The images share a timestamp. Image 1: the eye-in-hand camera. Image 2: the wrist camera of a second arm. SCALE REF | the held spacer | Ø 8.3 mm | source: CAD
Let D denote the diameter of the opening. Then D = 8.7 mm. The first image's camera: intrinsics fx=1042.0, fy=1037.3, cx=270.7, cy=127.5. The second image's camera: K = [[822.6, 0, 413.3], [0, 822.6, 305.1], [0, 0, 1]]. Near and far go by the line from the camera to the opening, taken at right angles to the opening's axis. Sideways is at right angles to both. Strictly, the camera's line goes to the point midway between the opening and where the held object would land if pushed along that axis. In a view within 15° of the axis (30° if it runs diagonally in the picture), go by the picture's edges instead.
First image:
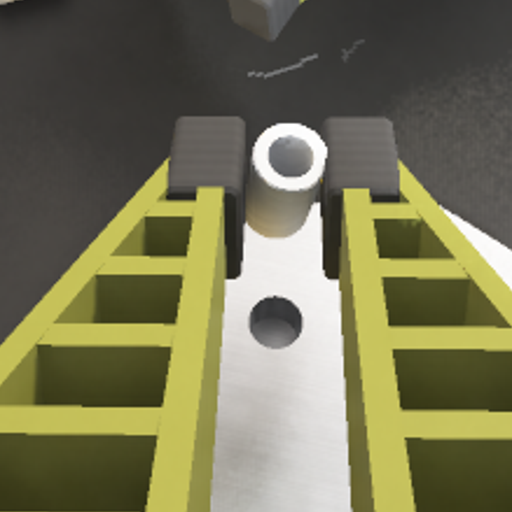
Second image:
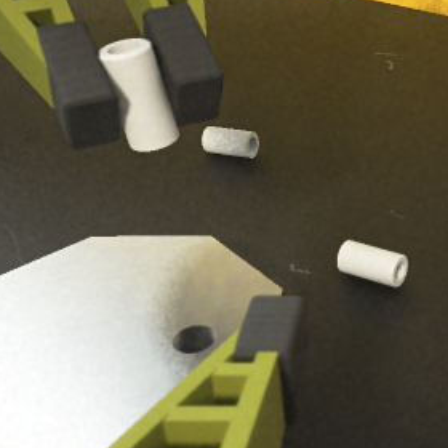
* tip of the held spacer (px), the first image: (275, 207)
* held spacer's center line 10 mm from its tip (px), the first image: (284, 176)
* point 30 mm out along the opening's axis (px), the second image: (159, 213)
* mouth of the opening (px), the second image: (194, 339)
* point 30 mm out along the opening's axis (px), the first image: (286, 259)
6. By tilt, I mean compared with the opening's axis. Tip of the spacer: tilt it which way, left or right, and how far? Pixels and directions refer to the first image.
4° to the right
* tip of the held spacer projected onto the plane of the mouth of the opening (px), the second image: (206, 339)
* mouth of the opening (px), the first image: (275, 322)
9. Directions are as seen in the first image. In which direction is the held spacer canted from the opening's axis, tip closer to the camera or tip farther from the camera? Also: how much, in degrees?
2° farther
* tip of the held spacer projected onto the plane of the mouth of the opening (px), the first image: (262, 313)
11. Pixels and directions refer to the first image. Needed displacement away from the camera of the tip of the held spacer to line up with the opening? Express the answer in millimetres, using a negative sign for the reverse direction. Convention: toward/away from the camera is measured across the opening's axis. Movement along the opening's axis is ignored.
-1.2
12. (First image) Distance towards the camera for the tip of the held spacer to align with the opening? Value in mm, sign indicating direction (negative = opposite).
1.2
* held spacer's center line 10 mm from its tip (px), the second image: (135, 83)
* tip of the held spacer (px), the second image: (154, 139)
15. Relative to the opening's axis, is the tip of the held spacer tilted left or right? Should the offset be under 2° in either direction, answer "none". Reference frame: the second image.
right
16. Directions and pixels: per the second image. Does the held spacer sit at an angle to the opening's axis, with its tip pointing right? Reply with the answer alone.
yes
